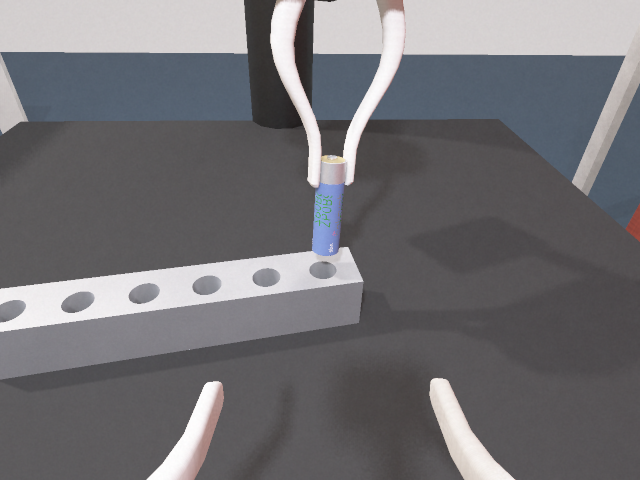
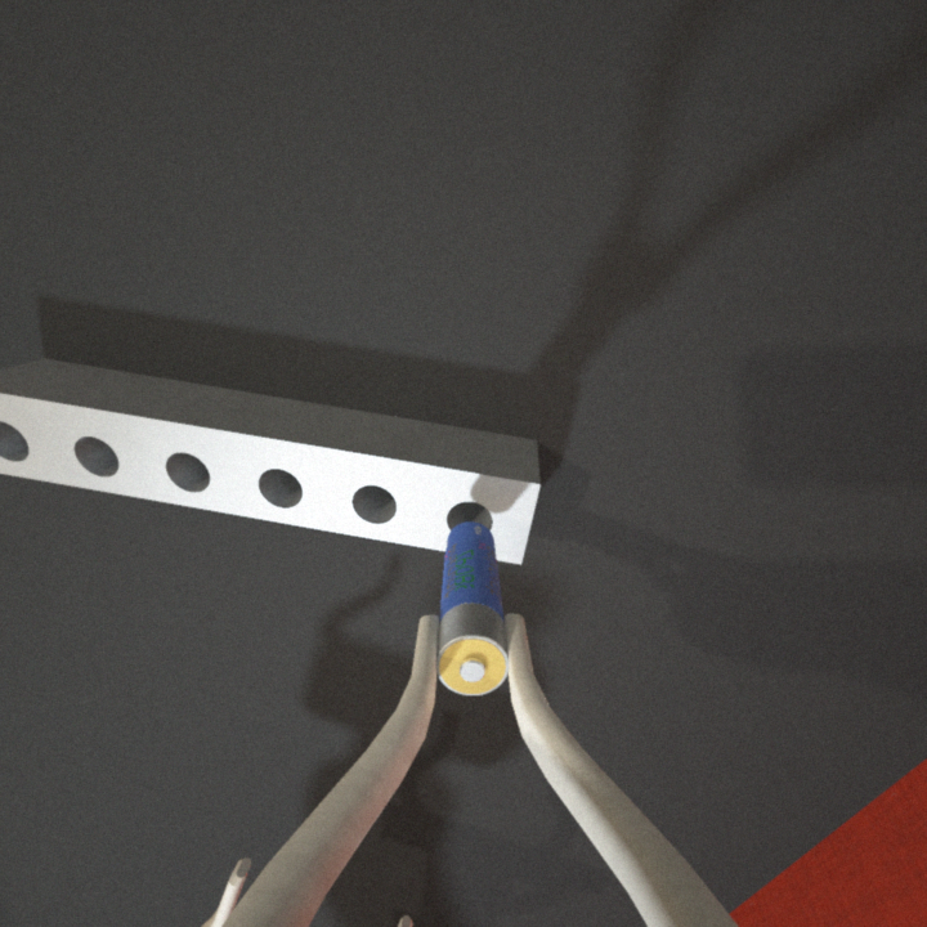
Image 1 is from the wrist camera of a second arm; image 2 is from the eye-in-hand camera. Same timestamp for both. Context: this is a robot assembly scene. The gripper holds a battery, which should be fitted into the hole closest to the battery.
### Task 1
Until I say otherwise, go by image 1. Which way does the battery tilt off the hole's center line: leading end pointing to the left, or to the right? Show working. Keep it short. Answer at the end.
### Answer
Leading end at [325, 250]
50 mm back along its center line: [332, 159]
If it were straight, that would be at [328, 165]
The difference has a component of 3.8 px to the right
At about 2.1 px/mm, that's 3.8 / 2.1 = 1.8 mm
Its back end leans asin(1.8 / 50) = 2° that way, so its leading end points to the left
Answer: left
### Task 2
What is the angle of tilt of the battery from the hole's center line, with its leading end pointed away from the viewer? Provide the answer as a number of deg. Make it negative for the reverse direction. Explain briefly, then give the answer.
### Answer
If it were straight, the battery would be seen about 52° from end-on
It's seen about 62° from end-on
Its back end leans 62 - 52 = 10° away from the viewer, so its leading end points toward the viewer
Answer: -10
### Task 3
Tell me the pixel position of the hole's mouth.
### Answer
[322, 269]
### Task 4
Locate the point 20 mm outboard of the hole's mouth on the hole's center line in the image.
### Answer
[323, 240]
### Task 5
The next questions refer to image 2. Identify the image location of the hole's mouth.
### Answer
[469, 521]
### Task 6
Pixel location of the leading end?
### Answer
[470, 543]
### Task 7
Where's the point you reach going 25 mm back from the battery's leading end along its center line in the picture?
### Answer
[471, 592]
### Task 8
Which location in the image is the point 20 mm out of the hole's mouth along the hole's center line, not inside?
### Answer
[462, 561]
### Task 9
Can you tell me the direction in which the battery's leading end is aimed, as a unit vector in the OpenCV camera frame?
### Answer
[0.00, -0.29, 0.96]
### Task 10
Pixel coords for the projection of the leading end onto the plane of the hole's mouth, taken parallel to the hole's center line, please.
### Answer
[474, 519]
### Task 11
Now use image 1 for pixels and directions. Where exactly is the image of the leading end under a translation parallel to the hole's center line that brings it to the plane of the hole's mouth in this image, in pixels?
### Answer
[324, 268]
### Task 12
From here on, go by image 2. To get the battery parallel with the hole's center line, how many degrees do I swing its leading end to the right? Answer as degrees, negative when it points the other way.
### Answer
5
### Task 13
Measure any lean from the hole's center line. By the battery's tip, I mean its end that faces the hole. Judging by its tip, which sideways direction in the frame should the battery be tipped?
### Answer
Right
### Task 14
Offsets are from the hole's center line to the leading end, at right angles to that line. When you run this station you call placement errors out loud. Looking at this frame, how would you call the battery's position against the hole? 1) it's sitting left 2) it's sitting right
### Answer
2
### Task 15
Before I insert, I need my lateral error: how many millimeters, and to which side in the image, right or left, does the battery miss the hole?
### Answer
1.4 mm, right
